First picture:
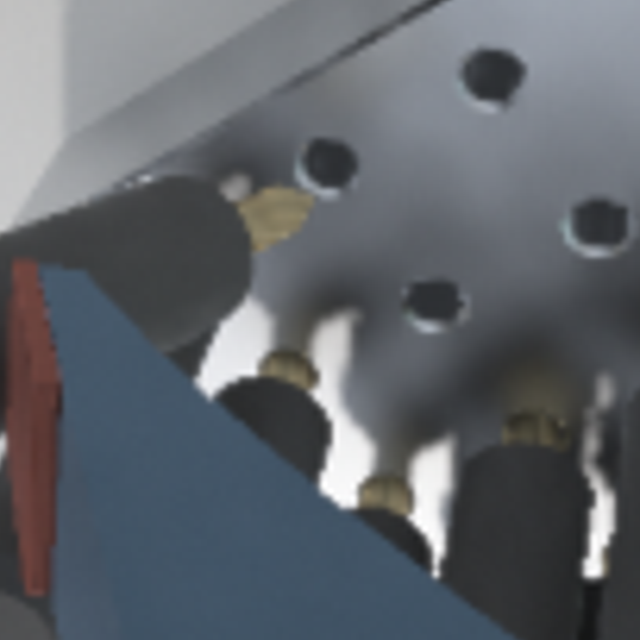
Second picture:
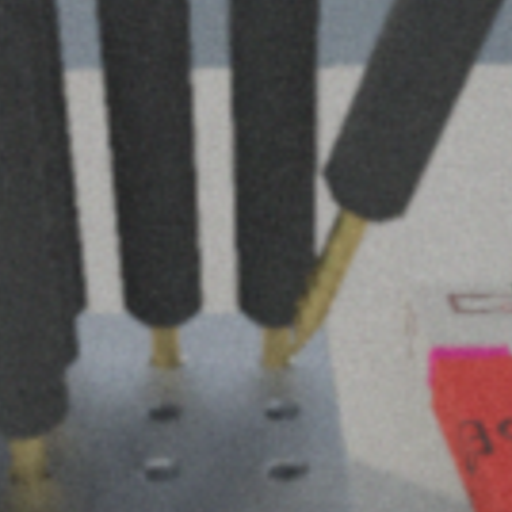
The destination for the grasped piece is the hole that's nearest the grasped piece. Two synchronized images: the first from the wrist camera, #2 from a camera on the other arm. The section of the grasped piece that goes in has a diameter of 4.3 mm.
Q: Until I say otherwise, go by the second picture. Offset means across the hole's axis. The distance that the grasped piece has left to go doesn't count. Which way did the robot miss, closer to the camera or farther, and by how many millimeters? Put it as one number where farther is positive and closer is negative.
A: -1.3 mm

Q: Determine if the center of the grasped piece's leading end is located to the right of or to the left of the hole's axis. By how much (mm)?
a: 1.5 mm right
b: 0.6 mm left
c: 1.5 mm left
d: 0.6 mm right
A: a
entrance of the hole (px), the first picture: [328, 167]
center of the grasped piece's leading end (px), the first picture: [312, 198]
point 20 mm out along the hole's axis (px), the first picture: [280, 290]
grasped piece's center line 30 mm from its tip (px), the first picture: [139, 272]
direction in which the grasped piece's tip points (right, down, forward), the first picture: [0.56, -0.23, 0.79]
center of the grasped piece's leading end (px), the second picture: [291, 357]
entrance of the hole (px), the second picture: [281, 411]
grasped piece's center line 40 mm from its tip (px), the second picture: [421, 63]
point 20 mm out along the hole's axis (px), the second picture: [280, 271]
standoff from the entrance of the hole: 8.7 mm
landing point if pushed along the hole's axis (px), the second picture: [292, 415]
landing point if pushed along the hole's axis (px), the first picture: [331, 148]
